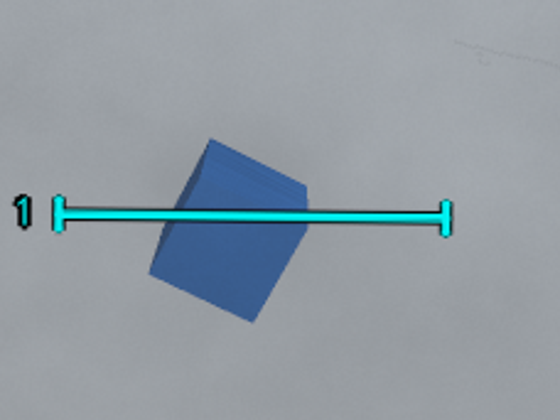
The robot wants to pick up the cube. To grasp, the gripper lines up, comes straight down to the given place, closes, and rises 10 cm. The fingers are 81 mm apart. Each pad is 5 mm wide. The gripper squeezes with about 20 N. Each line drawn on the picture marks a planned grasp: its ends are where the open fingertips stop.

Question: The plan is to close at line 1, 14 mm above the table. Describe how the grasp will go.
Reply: It's held firmly, and lifts cleanly.
